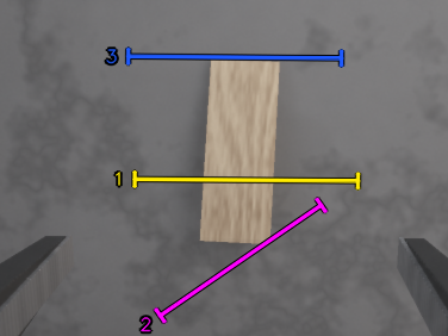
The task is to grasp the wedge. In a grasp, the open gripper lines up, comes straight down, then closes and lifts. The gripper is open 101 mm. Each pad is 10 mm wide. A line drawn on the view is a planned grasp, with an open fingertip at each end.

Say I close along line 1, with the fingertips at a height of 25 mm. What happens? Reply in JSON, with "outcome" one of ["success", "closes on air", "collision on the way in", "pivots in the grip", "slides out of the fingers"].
{"outcome": "closes on air"}
